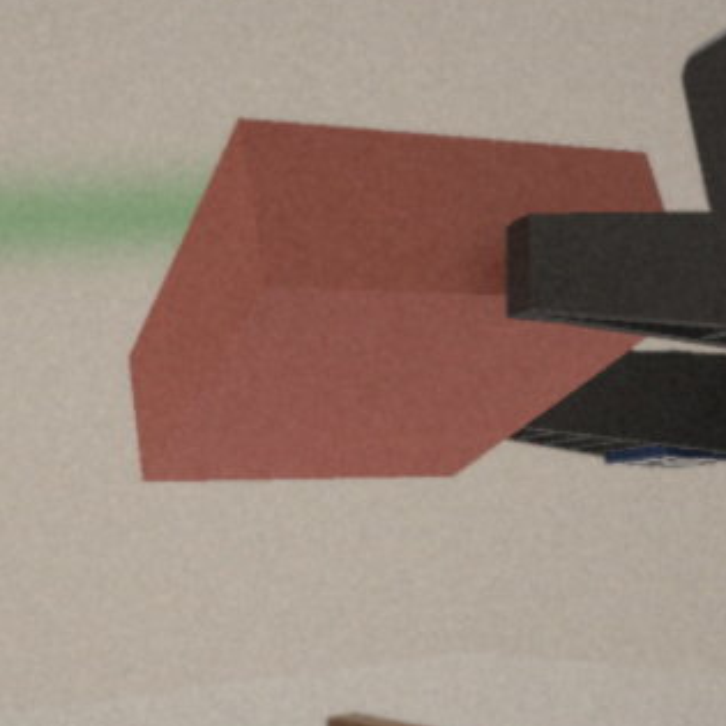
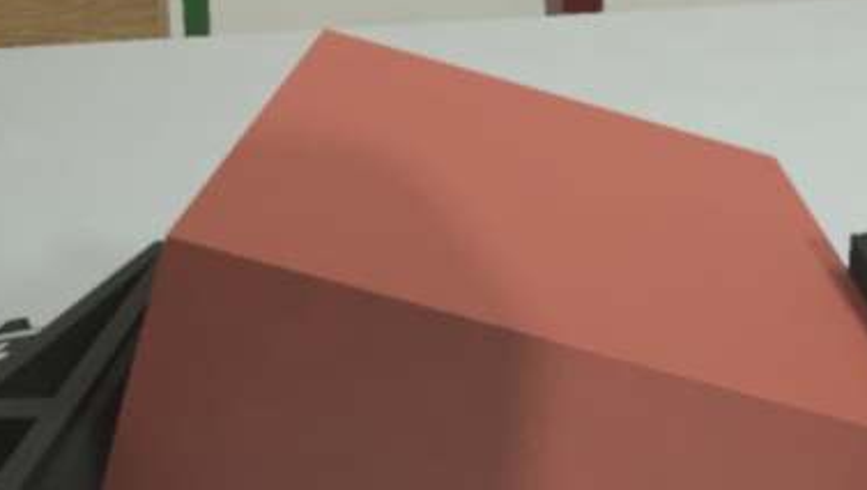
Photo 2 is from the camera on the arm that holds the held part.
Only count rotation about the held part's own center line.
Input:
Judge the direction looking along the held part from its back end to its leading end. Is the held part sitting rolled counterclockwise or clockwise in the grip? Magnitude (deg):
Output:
17° clockwise

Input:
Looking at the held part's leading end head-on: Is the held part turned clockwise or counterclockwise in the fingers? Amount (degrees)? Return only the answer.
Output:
17° counterclockwise

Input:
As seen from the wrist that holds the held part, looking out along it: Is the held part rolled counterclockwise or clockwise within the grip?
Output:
clockwise

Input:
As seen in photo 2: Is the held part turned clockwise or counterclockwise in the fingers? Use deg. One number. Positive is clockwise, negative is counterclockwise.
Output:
17
